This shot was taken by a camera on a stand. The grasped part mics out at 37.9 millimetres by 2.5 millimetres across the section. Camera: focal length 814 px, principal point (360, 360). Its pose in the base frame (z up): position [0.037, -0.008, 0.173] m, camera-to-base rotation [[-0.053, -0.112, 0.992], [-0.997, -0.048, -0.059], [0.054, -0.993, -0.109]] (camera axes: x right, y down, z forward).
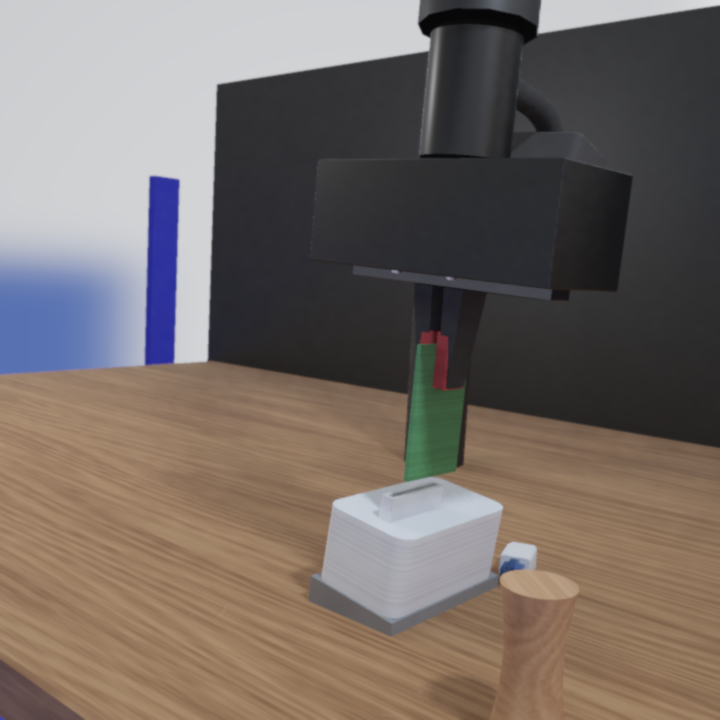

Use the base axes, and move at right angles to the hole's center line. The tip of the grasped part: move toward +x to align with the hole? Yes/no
yes

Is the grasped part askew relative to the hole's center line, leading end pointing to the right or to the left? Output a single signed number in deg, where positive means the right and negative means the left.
4

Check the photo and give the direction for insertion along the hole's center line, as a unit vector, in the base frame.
[0.09, 0.10, -0.99]

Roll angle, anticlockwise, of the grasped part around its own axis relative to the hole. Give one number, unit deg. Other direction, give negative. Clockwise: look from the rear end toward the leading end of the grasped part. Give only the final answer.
-4

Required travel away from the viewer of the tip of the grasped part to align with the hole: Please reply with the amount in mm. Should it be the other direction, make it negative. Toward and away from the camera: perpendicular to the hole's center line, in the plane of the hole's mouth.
4.2

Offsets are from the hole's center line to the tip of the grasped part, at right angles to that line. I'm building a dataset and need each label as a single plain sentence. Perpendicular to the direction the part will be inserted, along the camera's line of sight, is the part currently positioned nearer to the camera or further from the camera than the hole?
It is positioned nearer to the camera.

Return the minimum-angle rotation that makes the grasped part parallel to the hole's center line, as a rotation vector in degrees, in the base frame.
[4, -3, 0]

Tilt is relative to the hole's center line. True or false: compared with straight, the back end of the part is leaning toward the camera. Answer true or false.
false
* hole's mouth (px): (414, 489)
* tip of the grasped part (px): (430, 476)
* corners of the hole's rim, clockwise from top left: (387, 495), (434, 482), (438, 484), (392, 497)
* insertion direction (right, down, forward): [-0.15, 0.97, 0.20]
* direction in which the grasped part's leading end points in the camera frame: [-0.09, 0.99, 0.15]
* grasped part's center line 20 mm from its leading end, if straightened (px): (437, 438)
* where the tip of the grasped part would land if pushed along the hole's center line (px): (427, 495)
